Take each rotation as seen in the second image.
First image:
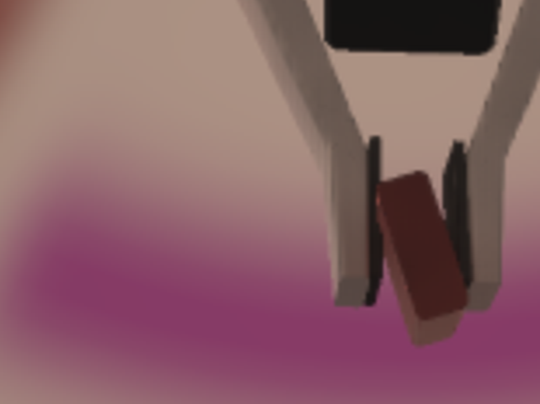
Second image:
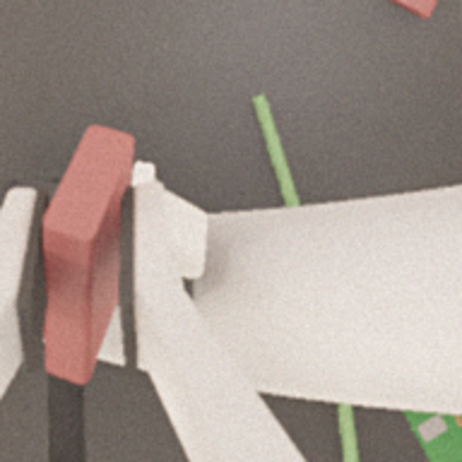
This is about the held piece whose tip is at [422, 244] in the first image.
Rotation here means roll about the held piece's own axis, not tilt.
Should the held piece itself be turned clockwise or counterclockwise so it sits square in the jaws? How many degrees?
counterclockwise, 18 degrees
